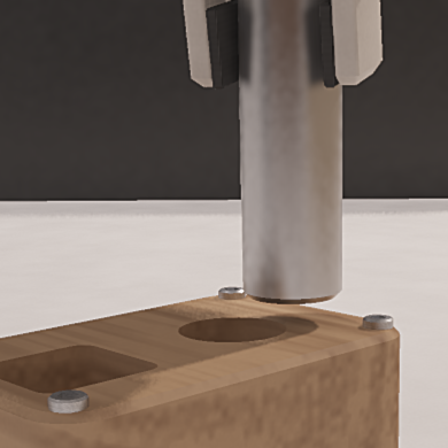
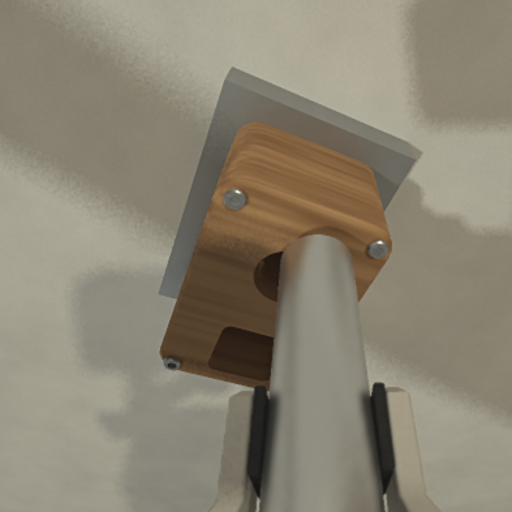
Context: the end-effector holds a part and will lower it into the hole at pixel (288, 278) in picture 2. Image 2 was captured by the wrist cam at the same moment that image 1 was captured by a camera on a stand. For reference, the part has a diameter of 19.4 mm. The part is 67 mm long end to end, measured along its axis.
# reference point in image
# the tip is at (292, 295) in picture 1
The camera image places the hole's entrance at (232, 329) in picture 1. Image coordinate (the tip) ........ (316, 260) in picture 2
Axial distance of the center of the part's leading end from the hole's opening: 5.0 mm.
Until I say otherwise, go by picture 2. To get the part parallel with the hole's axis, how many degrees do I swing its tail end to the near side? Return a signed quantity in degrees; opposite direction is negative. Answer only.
0

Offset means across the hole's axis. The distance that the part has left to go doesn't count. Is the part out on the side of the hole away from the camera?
No

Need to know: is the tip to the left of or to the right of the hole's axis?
Right

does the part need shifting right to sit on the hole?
no
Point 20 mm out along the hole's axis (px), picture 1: (230, 224)
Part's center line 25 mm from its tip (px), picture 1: (291, 167)
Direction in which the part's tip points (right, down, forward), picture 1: [0.01, 0.98, 0.20]
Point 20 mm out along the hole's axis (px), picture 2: (285, 330)
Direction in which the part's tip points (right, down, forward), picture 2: [-0.03, -0.57, 0.82]
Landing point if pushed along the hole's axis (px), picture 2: (316, 249)
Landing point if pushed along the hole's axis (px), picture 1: (292, 320)

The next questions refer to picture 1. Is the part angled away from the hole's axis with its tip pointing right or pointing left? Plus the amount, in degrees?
0°
